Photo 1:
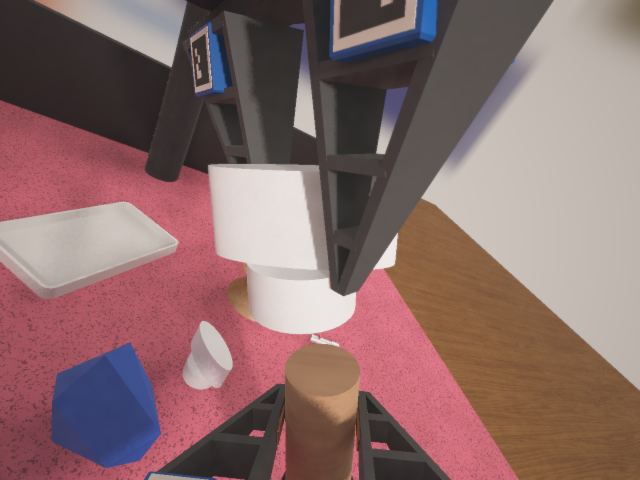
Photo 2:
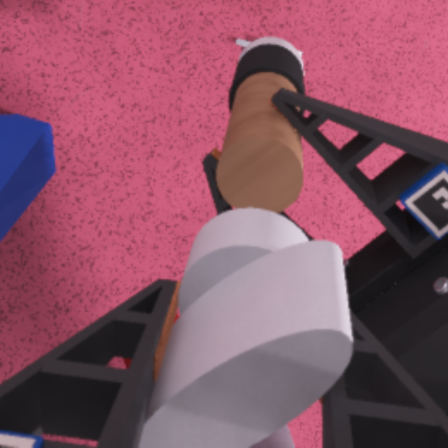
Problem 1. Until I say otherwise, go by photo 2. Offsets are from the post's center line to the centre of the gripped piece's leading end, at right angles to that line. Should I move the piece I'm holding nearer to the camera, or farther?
I should move it nearer.

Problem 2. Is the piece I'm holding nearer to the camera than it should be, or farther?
It's farther than it should be.

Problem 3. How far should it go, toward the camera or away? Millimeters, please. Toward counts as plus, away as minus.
+9 mm
